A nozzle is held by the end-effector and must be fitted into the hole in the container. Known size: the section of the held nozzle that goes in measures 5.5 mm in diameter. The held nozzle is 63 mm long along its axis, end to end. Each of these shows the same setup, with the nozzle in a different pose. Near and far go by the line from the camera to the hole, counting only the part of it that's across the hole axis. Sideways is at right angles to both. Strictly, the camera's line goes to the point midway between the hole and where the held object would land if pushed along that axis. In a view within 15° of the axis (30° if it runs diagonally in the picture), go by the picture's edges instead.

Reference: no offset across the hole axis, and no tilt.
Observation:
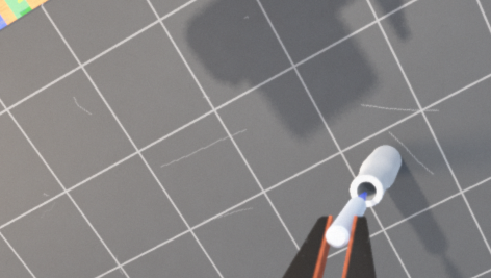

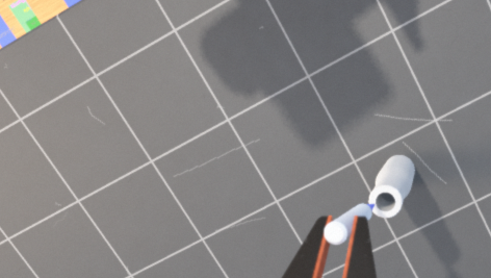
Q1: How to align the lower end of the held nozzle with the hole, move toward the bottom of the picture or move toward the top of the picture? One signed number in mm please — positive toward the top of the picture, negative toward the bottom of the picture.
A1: 1
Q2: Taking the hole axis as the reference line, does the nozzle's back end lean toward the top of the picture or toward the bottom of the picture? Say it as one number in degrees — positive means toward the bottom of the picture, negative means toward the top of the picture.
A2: -4
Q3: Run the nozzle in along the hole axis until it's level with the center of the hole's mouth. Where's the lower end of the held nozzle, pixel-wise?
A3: (374, 203)
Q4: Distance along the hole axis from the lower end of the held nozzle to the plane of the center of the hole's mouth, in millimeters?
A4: Hard to tell from nearly end-on: probably 0 to 20 mm. A side view would help.

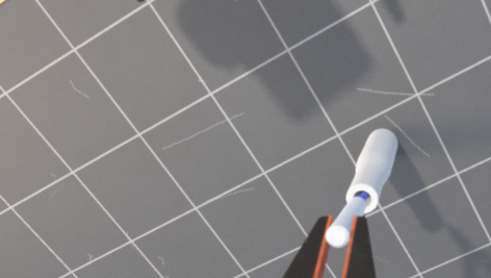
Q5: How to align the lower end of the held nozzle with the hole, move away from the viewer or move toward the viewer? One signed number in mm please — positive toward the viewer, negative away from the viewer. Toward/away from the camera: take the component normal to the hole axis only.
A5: -8
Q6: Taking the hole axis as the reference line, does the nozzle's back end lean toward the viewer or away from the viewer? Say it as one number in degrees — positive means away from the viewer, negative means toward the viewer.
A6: -9
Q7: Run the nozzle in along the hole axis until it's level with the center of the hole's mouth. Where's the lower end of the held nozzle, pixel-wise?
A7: (368, 183)
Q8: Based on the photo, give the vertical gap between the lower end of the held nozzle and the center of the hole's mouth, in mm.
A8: 11 mm

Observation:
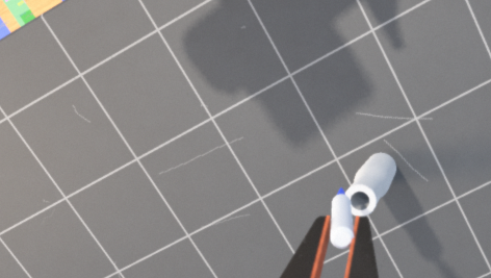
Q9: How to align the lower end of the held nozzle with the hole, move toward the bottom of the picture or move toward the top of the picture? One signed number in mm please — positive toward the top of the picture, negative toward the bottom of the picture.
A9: -7
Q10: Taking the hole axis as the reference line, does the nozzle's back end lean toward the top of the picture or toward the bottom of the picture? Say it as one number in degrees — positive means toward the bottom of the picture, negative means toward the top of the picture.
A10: 2
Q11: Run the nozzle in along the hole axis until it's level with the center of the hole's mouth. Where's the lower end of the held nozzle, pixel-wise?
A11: (344, 185)
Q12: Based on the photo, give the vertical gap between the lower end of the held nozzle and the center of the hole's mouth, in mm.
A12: 8 mm
